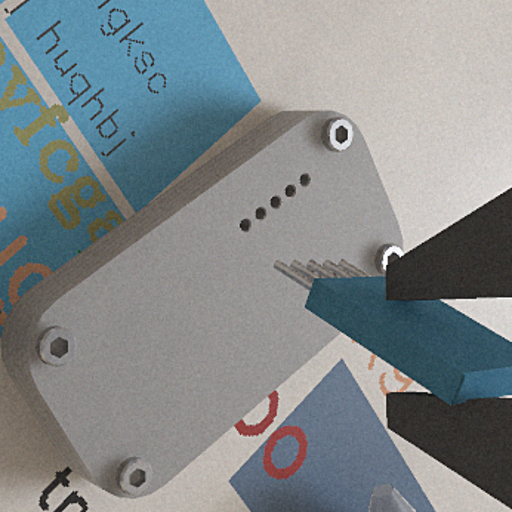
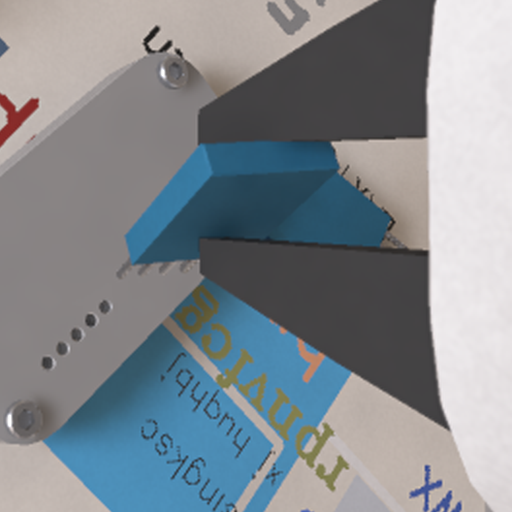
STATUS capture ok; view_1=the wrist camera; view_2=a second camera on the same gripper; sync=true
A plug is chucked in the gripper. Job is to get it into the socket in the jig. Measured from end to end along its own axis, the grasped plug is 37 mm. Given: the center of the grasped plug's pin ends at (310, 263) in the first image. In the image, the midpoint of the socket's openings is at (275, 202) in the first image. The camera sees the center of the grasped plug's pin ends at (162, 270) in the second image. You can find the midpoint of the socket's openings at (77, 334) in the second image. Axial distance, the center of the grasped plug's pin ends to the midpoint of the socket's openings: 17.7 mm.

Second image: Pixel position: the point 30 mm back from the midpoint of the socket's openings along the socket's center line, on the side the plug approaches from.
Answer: (181, 325)

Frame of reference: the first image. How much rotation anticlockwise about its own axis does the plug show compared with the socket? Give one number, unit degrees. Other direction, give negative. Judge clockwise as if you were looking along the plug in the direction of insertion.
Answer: -35

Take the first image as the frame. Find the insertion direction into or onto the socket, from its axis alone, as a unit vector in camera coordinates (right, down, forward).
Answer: [-0.58, -0.14, 0.80]

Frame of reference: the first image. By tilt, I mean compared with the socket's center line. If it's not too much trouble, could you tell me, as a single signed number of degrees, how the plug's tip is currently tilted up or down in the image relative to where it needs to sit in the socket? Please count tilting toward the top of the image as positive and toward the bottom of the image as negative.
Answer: +17°

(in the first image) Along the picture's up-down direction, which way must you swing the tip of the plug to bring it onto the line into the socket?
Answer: Downward

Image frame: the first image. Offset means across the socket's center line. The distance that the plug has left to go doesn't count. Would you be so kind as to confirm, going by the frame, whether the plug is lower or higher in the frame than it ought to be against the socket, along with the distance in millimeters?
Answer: Lower, 8.7 mm

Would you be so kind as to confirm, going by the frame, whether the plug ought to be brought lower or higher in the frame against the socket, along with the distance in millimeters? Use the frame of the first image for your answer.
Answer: Higher, 8.7 mm

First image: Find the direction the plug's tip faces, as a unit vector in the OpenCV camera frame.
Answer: [-0.63, -0.44, 0.64]

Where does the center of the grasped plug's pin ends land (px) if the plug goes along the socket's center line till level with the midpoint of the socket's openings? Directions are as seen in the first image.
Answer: (241, 251)

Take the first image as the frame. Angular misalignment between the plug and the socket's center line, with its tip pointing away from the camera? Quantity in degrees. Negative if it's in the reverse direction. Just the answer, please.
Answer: -9

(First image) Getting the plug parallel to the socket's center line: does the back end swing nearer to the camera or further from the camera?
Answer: nearer

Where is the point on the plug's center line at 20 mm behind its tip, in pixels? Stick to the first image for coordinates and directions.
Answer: (406, 324)

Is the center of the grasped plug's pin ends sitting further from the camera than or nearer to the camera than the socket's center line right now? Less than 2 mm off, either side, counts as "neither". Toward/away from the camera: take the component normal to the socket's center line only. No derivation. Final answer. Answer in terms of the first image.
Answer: nearer

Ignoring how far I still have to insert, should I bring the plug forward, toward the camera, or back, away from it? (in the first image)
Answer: I should bring it back.

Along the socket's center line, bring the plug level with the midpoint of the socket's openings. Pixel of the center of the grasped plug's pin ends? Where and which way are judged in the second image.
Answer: (104, 280)

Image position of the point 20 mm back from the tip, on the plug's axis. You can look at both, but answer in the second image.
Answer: (216, 213)
